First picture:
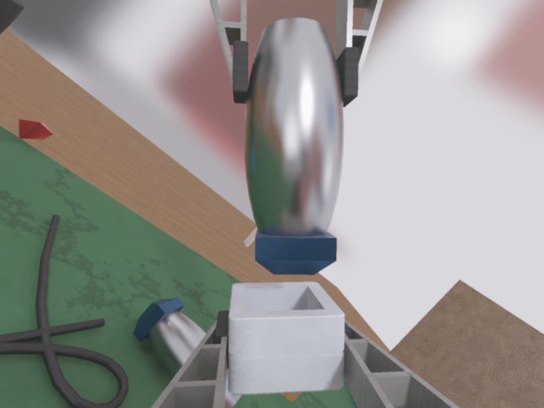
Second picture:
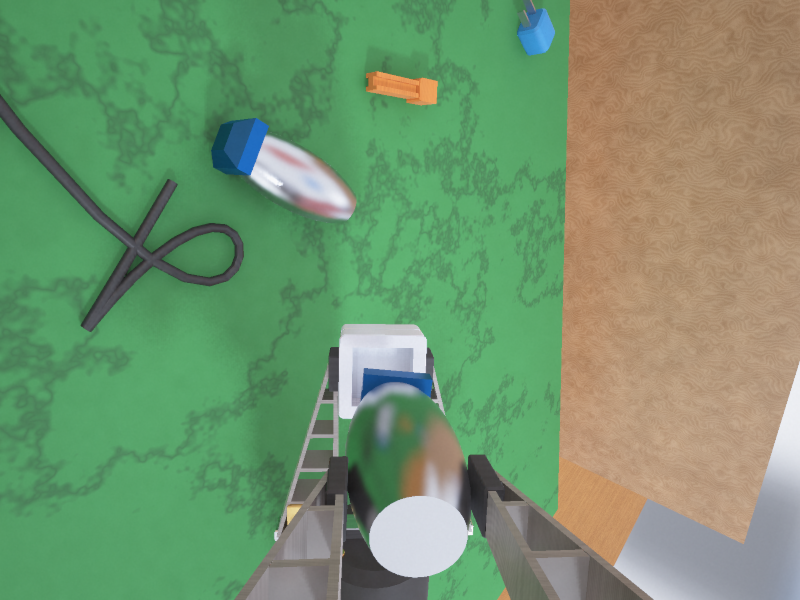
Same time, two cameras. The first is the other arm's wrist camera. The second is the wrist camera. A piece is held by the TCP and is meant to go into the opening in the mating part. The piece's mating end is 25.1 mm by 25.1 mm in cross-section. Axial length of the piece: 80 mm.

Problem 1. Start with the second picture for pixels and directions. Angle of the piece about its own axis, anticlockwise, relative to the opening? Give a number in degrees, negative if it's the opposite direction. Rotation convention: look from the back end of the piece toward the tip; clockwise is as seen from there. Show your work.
Across its tip, its midline runs from (375, 394) to (408, 397)
Matched to the opening, that would run from (375, 396) to (408, 396)
So it's rolled about 5° clockwise
Final answer: -5
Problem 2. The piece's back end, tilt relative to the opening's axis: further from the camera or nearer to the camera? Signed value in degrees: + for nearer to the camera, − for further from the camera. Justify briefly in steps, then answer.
If it were straight, the piece would be seen about 21° from end-on
It's seen about 22° from end-on
Its back end leans 22 - 21 = 1° further from the camera, so its tip points nearer to the camera
Final answer: -1
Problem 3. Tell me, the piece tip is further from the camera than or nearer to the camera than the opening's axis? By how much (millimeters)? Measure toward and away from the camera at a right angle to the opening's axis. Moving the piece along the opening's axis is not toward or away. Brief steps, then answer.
The second picture: tip at (391, 396), opening at (382, 377)
The first picture: tip at (292, 269), opening at (281, 296)
Let g be the gap along the axis, d the offset away from the second picture's camera, and s the offset to the right in the second picture
s ≈ 2.3 mm
In the second picture it looks 7.9 mm out along the axis: 0.31 g + 0.95 d - 0.02 s = 7.9
In the first picture it looks 9.2 mm out along the axis: 0.95 g - 0.3 d + 0.11 s = 9.2
Solving: g = 10.9 mm, d = 4.8 mm
Final answer: further, 4.8 mm
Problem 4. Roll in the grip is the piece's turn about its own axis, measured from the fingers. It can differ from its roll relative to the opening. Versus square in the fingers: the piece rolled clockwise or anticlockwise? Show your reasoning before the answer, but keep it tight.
Across its tip, its midline runs from (375, 394) to (408, 397)
Square in the fingers, that would run from (375, 396) to (408, 396)
So it's rolled about 5° clockwise
Final answer: clockwise
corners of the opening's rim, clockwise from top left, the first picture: (245, 286), (307, 285), (324, 309), (246, 311)
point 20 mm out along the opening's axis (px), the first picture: (281, 241)
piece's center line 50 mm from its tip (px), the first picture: (293, 124)
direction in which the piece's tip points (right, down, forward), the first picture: [-0.01, 1.00, 0.04]
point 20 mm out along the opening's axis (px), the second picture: (385, 394)
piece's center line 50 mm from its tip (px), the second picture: (404, 462)
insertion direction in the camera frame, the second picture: [-0.09, -0.13, 0.99]
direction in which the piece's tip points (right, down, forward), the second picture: [-0.08, -0.15, 0.99]
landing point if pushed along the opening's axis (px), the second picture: (389, 386)
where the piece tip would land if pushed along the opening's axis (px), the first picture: (291, 300)
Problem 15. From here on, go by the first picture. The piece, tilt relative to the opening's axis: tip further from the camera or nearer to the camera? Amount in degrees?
further, 1°
